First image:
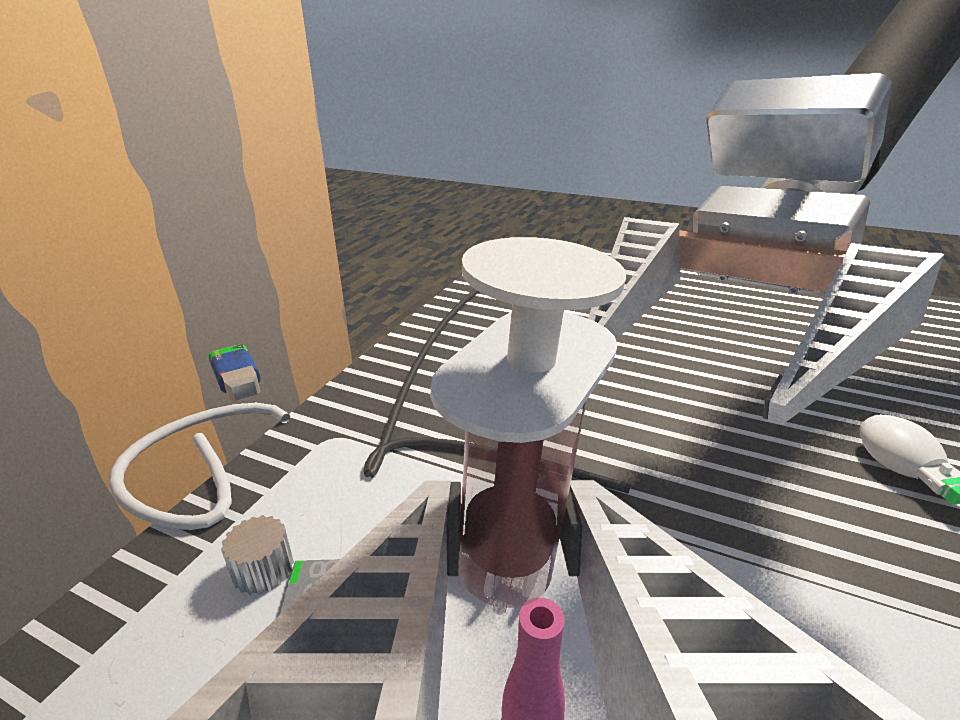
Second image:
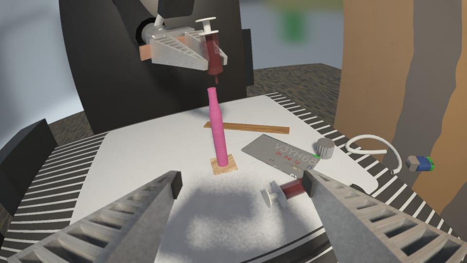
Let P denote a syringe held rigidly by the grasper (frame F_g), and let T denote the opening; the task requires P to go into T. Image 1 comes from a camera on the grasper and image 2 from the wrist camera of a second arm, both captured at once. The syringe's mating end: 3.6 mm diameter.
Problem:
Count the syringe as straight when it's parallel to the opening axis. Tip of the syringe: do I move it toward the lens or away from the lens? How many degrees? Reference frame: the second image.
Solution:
Toward the lens, 2°

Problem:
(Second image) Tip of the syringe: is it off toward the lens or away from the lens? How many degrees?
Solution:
Away from the lens, 2°

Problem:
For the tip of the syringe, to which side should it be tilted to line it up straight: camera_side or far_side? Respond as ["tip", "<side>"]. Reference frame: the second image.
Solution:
["tip", "camera_side"]

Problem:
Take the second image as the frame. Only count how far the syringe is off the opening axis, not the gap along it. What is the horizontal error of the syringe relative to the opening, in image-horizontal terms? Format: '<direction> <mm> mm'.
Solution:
right 7.1 mm

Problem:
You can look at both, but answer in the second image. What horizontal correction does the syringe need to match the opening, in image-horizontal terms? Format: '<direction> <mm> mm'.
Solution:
left 7.1 mm

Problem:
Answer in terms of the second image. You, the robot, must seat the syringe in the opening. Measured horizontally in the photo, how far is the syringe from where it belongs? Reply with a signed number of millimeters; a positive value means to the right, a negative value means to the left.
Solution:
+7.1 mm

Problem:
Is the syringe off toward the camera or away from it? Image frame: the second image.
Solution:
away

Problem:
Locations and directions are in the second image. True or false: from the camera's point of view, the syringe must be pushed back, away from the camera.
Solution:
False

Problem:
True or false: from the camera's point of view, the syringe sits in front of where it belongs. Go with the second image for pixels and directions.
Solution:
False

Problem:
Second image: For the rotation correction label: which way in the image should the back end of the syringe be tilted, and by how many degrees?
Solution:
Right, 3°

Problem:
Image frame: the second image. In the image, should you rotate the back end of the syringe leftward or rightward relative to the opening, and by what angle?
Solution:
Rightward, 3°
